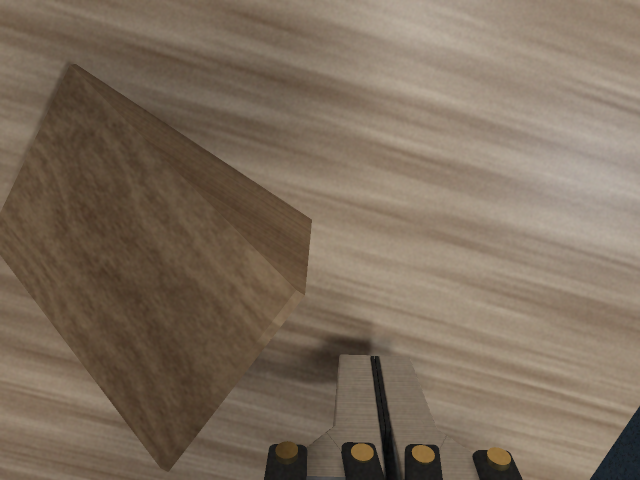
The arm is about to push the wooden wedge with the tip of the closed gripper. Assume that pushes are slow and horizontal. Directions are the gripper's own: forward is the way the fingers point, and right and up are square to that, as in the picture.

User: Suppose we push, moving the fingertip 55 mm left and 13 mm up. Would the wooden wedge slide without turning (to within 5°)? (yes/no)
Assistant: no

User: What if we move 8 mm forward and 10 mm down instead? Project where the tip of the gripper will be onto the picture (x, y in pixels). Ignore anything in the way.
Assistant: [367, 401]

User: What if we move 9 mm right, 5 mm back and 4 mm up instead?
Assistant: [408, 393]
